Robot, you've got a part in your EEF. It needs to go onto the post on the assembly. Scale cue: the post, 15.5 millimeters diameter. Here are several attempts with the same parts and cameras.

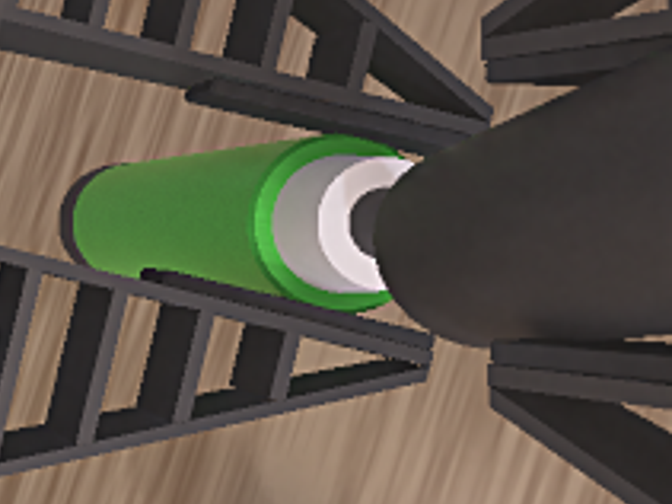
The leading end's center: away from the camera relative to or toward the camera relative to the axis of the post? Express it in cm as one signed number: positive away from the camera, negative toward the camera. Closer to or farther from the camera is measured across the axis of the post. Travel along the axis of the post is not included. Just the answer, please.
-0.10
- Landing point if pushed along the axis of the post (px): [408, 243]

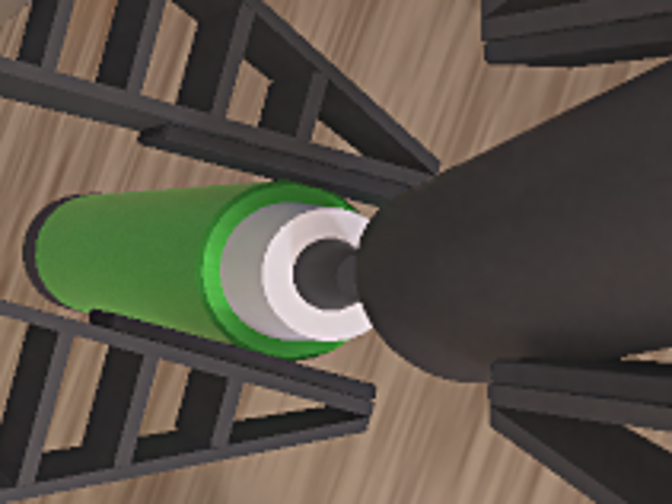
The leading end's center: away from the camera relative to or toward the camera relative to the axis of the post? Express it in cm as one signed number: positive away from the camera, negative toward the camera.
0.24
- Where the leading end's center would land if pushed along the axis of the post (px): [385, 275]

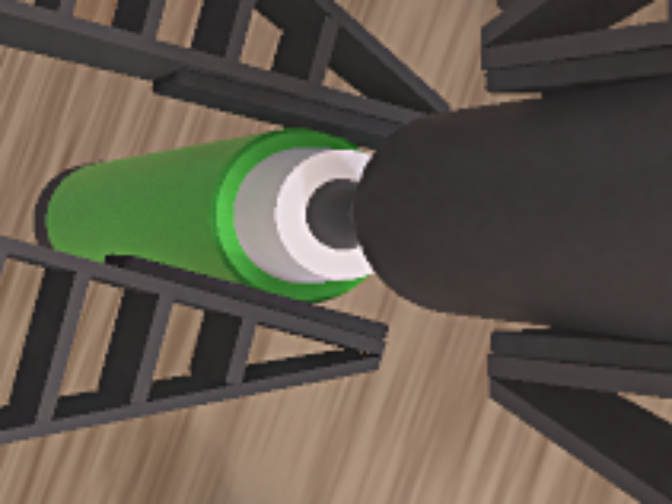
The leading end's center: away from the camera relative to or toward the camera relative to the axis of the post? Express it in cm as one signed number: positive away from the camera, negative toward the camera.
0.00
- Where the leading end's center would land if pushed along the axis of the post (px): [372, 214]

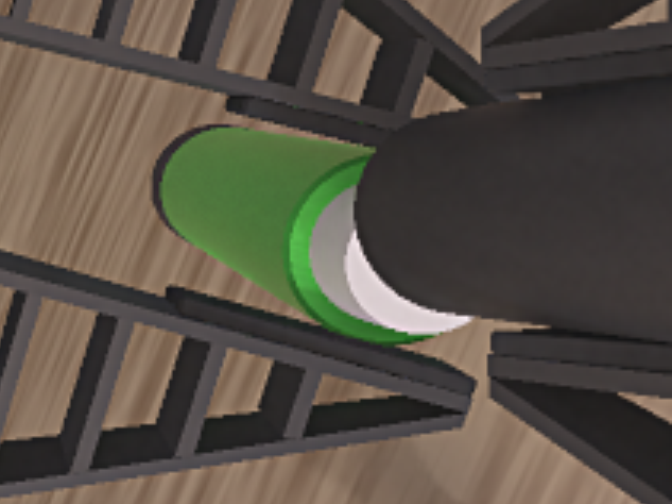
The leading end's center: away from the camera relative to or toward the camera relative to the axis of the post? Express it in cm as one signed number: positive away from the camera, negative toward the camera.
-0.21
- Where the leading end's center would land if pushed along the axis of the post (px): [449, 210]

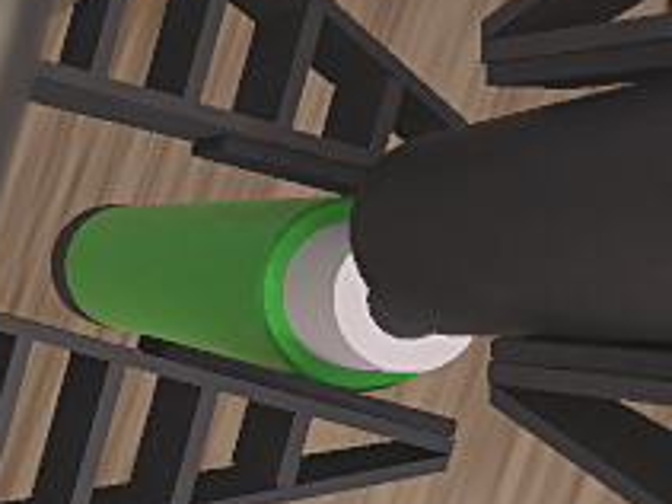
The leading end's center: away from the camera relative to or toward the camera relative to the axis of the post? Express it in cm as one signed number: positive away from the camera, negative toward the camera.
-0.05
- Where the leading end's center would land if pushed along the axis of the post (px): [444, 234]

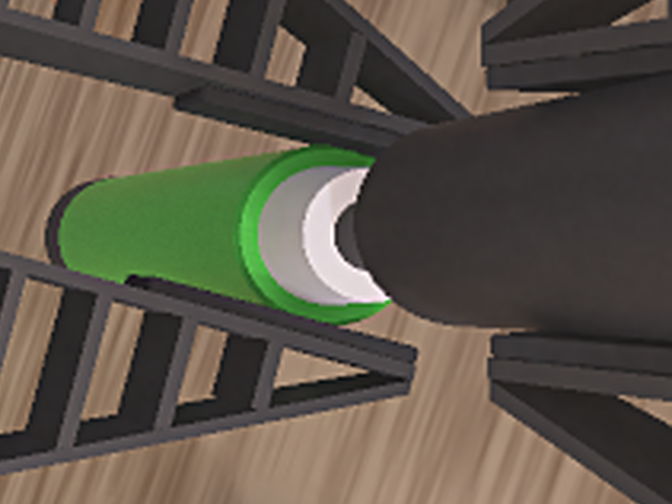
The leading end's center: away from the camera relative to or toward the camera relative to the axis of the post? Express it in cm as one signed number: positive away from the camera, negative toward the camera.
-0.13
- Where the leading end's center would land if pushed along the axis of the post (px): [389, 225]

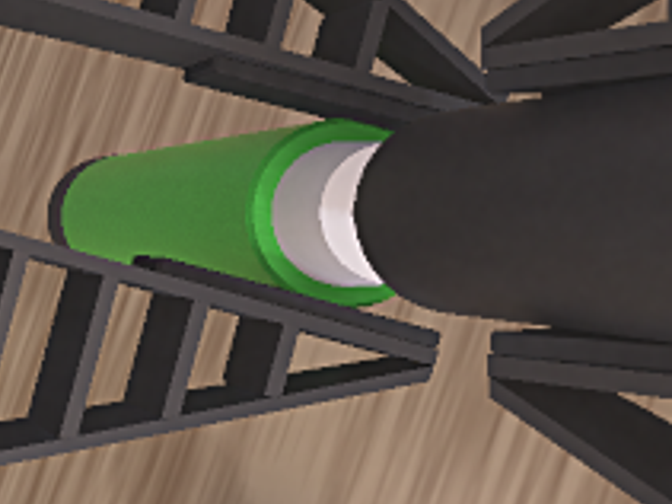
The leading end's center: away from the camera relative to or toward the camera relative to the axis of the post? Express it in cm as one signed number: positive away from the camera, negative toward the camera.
0.00
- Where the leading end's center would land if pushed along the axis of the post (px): [428, 212]

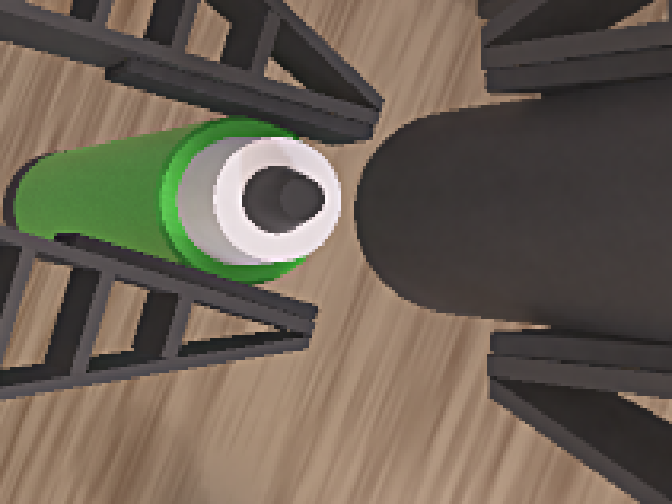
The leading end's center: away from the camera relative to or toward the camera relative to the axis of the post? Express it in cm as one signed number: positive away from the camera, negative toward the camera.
0.41
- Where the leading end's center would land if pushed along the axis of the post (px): [342, 213]
